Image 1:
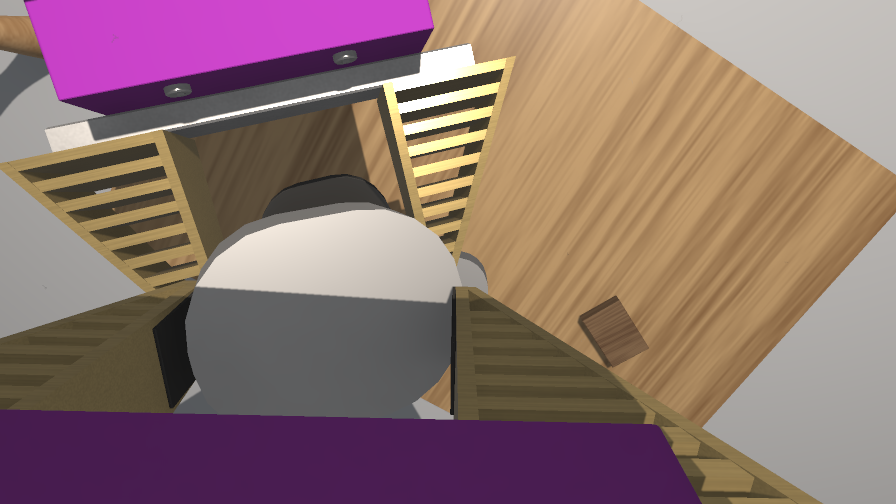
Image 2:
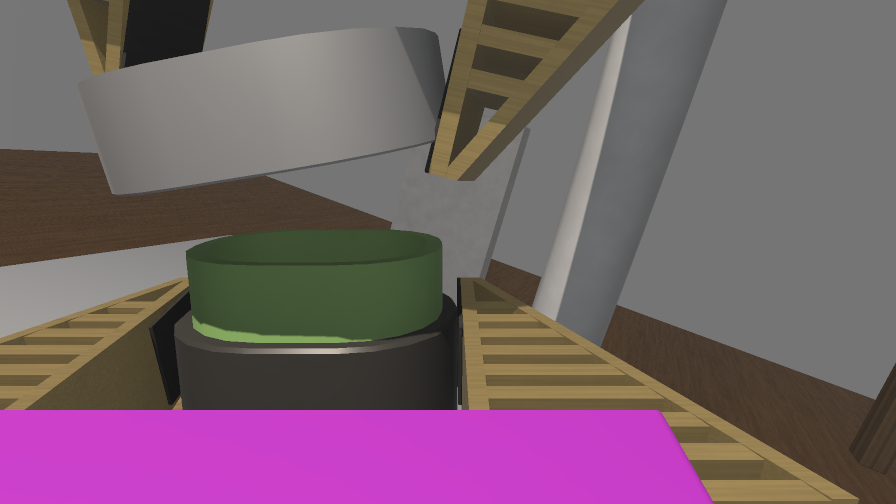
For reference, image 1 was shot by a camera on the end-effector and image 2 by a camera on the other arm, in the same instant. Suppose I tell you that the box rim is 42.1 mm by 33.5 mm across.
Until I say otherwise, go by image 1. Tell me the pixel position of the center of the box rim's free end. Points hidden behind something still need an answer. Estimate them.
(335, 320)

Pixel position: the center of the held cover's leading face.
(327, 304)

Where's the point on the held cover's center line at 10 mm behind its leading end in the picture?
(335, 320)

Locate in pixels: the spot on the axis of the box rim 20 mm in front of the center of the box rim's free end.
(338, 363)

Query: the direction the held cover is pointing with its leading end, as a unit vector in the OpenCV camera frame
[-0.37, -0.18, 0.91]

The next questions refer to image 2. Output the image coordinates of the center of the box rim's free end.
(321, 243)

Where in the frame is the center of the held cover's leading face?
(295, 161)

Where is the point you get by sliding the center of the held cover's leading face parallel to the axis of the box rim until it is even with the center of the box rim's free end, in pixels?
(300, 255)

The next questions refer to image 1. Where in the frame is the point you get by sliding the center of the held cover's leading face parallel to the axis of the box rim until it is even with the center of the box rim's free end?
(326, 279)

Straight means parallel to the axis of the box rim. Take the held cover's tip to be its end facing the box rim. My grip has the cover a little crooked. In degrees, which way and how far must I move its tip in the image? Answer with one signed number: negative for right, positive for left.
-8°

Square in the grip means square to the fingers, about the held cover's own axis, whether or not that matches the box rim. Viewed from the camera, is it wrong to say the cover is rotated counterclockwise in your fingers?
No

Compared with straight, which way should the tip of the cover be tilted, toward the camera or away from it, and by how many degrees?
Toward the camera, 6°

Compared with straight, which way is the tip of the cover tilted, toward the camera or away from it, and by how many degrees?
Away from the camera, 6°

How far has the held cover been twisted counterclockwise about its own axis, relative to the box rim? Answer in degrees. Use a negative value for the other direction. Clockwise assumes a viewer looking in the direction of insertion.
-5

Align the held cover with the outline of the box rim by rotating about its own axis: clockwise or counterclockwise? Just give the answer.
Counterclockwise

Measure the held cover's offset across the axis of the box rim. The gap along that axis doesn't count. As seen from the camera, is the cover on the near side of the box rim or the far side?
near

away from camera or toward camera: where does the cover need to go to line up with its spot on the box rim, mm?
away from camera, 10.2 mm

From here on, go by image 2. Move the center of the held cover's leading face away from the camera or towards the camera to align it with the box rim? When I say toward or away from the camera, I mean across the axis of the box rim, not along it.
Away
